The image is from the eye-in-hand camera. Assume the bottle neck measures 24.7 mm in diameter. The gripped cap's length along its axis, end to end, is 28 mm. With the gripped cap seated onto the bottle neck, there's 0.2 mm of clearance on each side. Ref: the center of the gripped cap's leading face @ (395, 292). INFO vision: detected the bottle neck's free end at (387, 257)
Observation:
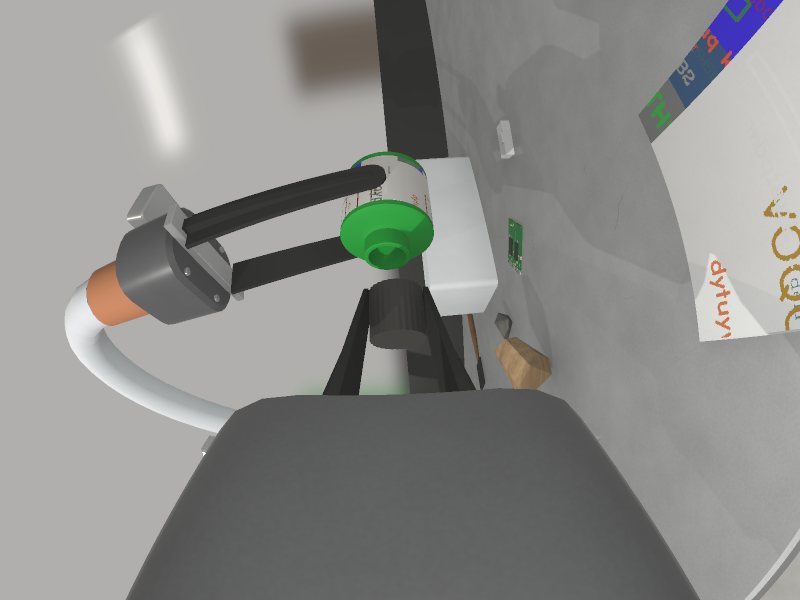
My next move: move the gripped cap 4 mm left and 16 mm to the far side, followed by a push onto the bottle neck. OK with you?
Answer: Not yet. That move goes the wrong way. Shift the gripped cap 4 mm left and 16 mm to the near side. Then guide it straight on.
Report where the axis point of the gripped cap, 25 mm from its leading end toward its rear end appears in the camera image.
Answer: (398, 334)
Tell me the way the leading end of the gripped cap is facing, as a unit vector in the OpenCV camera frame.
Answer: [-0.06, -0.88, 0.46]
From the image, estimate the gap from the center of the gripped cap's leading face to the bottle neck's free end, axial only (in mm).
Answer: 12 mm
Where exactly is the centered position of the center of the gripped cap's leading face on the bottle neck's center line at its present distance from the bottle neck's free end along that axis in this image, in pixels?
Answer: (387, 276)
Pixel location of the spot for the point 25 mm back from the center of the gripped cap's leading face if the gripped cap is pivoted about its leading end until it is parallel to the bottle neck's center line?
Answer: (396, 333)
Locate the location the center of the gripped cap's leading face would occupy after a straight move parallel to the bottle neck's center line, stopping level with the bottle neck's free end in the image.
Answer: (394, 273)
